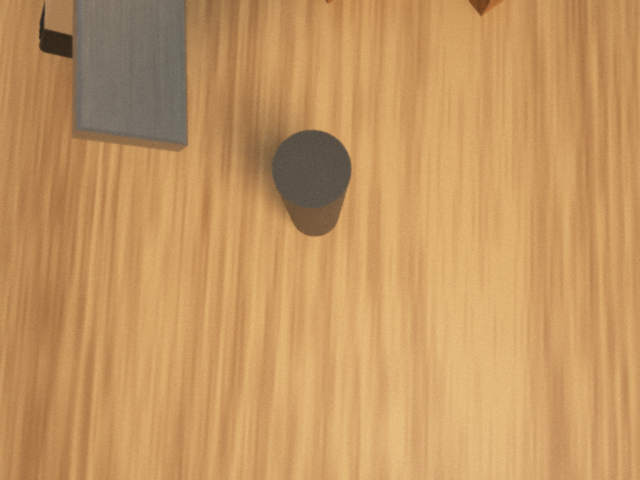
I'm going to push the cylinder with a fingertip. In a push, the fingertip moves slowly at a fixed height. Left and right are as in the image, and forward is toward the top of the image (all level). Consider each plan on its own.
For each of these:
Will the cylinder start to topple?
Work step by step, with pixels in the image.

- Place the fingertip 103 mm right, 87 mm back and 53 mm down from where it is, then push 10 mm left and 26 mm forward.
Center of mass: (313, 195)
Path: (343, 285) to (321, 226)
The push is 11 mm up, and the edge of the base is 12 mm past the center of mass.
Tipping takes table friction over about 1.1, and most tables have less.
Answer: No.

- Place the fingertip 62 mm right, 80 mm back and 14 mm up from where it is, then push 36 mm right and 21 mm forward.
Center of mass: (313, 195)
Path: (223, 265) to (338, 197)
The push is 77 mm up, and the edge of the base is 12 mm past the center of mass.
Tipping takes table friction over about 0.2, and most tables have more.
Answer: Yes.

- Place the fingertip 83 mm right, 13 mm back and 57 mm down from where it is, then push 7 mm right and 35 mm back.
Center of mass: (313, 195)
Path: (300, 128) to (314, 202)
The push is 7 mm up, and the edge of the base is 12 mm past the center of mass.
Tipping takes table friction over about 1.7, and most tables have less.
Answer: No.
